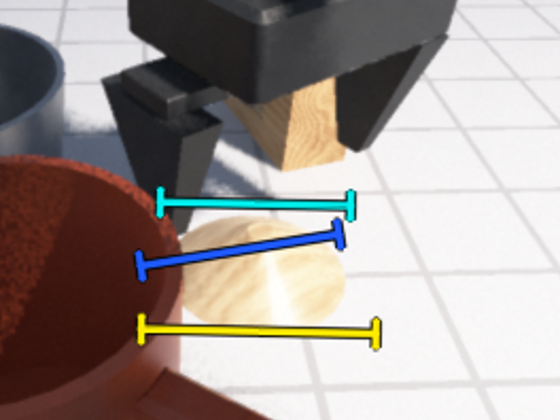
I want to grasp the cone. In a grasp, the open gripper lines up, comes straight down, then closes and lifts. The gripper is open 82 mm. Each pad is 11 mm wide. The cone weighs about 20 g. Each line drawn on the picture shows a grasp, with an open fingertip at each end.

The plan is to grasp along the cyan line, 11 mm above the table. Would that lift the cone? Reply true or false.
false
